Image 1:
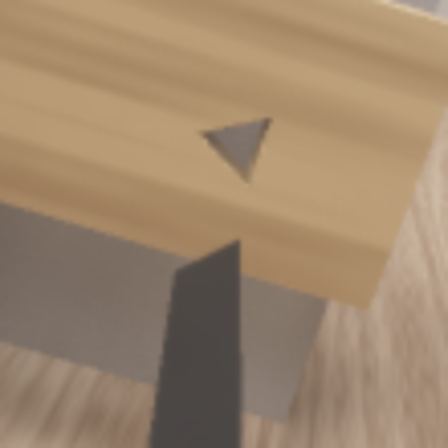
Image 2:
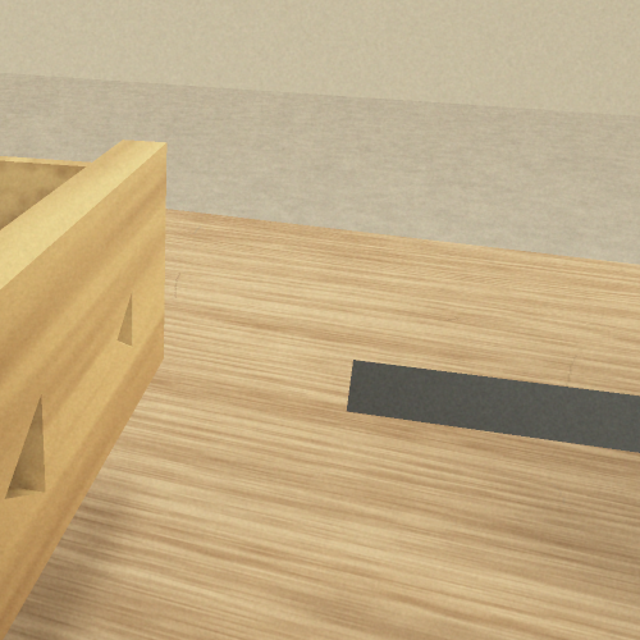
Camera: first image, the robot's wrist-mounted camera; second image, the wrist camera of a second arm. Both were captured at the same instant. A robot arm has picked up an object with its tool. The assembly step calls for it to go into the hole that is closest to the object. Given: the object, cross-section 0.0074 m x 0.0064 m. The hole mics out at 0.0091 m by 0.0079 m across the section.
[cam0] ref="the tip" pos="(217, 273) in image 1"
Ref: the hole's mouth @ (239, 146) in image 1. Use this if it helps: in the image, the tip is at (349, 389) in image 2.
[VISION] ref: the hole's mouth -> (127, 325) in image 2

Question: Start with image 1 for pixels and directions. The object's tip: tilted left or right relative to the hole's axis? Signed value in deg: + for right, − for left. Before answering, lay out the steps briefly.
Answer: Tip at (217, 273)
30 mm back along its center line: (210, 414)
If it were straight, that would be at (221, 418)
The difference has a component of 10.2 px left
At about 13.61 px/mm, that's 10.2 / 13.61 = 0.7 mm
Its back end leans asin(0.7 / 30) = 1° that way, so its tip points right
=> 1
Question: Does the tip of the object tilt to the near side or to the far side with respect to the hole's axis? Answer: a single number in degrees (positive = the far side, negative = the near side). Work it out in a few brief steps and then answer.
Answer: If it were straight, the object would be seen about 21° from end-on
It's seen about 20° from end-on
Its back end leans 21 - 20 = 1° to the near side, so its tip points to the far side
=> 1
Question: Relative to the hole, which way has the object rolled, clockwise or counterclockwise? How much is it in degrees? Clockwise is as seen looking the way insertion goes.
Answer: 16° counterclockwise
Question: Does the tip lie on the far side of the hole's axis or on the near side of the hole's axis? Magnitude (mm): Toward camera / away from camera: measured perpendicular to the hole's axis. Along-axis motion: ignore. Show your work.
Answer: Image 1: tip at (217, 273), hole at (239, 146)
Image 2: tip at (349, 389), hole at (127, 325)
Let g be the gap along the axis, d the offset away from image 1's camera, and s the offset to the right in image 1
s ≈ -3.3 mm
In image 1 it looks 12.1 mm out along the axis: 0.25 g + 0.97 d + 0.04 s = 12.1
In image 2 it looks 31.3 mm out along the axis: 0.97 g + 0.18 d + 0.18 s = 31.3
Solving: g = 32.1 mm, d = 4.3 mm
=> 4.3 mm to the far side
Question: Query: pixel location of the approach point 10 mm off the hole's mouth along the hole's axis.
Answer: (242, 168)
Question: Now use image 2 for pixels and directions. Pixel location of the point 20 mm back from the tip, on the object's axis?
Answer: (504, 410)
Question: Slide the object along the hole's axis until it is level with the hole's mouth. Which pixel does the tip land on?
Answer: (125, 362)
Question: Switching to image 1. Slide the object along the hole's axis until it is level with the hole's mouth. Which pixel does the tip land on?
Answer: (215, 181)
